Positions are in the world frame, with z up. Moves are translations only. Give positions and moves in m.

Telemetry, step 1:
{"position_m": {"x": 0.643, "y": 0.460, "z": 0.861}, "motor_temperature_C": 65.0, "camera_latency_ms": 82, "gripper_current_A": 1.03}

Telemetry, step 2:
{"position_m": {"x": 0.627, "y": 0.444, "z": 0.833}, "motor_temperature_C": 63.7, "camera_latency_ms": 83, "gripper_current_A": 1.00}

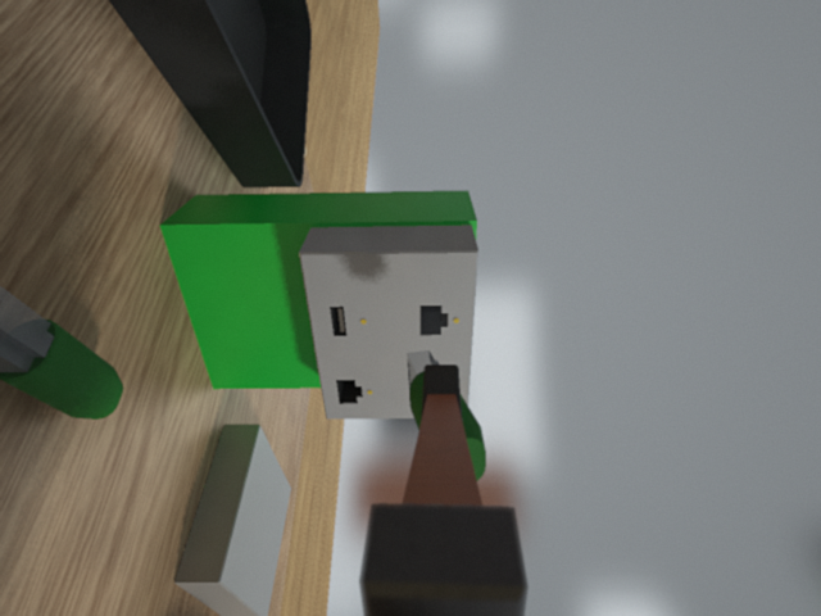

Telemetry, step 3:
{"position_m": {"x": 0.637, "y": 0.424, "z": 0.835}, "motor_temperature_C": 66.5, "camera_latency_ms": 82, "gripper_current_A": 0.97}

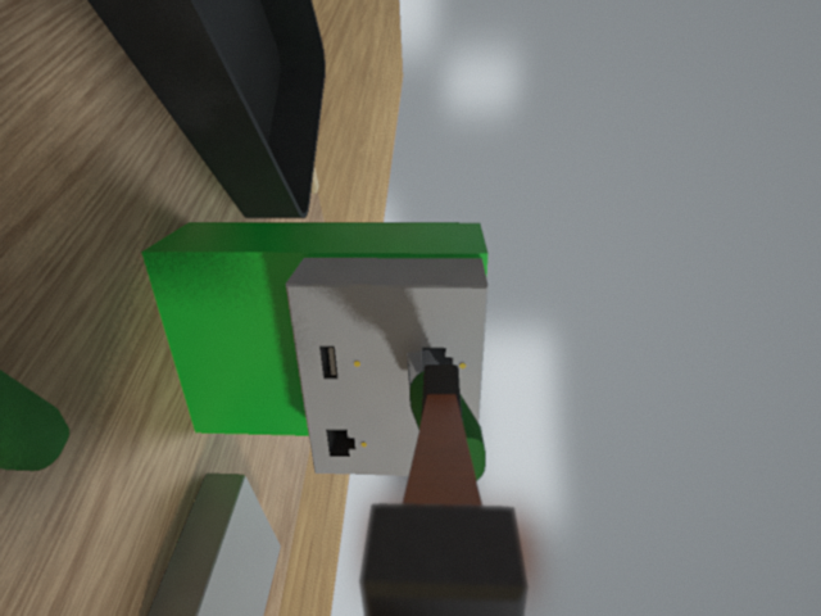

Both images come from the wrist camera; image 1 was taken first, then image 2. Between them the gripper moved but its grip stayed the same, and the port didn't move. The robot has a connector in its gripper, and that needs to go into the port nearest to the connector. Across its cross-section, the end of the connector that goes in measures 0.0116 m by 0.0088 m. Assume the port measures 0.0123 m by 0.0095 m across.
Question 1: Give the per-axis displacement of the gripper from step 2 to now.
{"x": 0.010, "y": -0.020, "z": 0.002}

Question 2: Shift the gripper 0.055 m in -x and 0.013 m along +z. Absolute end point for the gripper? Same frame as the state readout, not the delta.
{"x": 0.582, "y": 0.424, "z": 0.848}

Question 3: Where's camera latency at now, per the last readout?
82 ms
